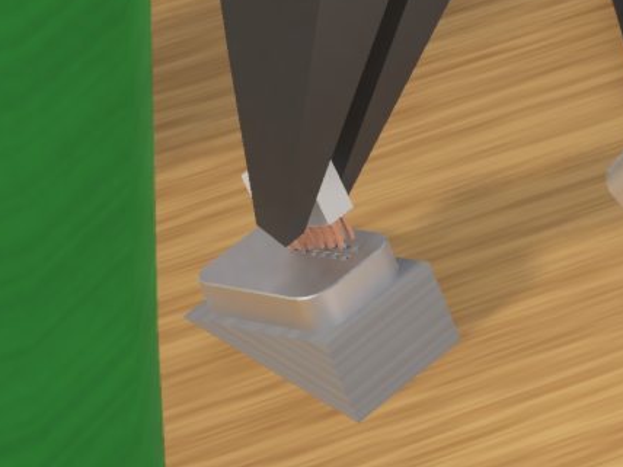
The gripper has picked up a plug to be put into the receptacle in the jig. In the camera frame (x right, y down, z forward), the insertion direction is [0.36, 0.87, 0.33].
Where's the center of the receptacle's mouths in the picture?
(324, 249)
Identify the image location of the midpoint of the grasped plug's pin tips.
(322, 244)
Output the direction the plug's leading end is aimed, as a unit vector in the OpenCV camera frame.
[0.42, 0.88, 0.21]
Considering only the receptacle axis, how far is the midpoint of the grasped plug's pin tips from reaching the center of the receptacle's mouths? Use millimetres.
1.5 mm
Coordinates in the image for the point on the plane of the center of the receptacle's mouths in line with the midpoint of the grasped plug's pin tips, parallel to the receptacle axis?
(324, 250)
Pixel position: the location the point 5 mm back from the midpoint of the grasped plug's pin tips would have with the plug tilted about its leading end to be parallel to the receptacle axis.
(314, 224)
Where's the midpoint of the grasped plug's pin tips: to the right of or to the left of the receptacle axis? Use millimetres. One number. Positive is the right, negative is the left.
-0.1
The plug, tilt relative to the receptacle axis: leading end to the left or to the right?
right
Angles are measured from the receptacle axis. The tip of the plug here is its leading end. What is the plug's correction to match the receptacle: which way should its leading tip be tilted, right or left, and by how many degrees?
Left, 3 degrees
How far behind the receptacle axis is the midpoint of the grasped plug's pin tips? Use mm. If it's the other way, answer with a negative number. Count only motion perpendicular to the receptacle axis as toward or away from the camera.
-0.2
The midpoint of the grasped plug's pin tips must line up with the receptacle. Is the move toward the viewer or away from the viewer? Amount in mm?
away, 0.2 mm
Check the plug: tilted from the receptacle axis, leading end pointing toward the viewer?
yes
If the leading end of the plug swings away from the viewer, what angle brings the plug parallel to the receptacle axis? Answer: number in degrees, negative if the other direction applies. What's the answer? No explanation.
7
